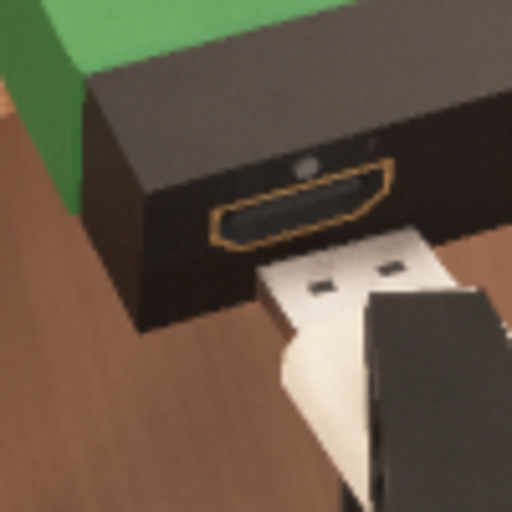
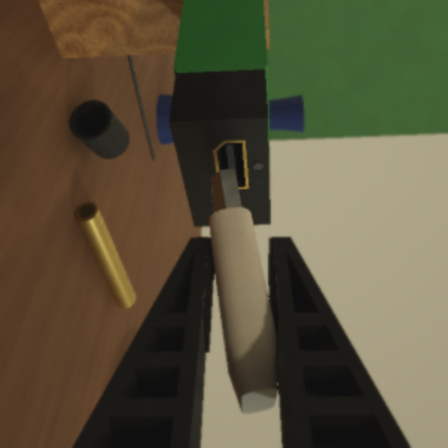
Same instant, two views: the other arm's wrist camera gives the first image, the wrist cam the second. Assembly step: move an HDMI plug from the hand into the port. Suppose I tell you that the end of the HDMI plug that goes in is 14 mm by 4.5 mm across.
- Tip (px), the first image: (332, 267)
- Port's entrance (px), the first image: (301, 209)
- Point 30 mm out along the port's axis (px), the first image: (456, 490)
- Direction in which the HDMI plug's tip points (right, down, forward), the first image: [-0.43, -0.58, 0.69]
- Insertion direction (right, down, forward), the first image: [-0.41, -0.70, 0.58]
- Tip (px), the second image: (223, 190)
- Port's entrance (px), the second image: (231, 166)
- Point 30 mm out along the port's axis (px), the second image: (229, 322)
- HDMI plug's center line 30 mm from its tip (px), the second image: (251, 358)
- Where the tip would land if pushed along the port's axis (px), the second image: (223, 168)
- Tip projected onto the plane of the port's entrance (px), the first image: (306, 219)

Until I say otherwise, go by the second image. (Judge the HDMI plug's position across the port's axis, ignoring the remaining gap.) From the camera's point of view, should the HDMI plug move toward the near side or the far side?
Toward the near side.

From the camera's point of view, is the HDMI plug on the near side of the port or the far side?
The far side.

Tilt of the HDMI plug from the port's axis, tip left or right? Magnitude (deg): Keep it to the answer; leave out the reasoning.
Left, 10 degrees

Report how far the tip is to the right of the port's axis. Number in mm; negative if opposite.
-1.5

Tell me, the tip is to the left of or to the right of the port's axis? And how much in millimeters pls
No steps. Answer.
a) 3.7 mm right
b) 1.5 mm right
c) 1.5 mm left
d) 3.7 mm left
c

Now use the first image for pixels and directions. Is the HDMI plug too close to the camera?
No.

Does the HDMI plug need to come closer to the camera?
Yes.
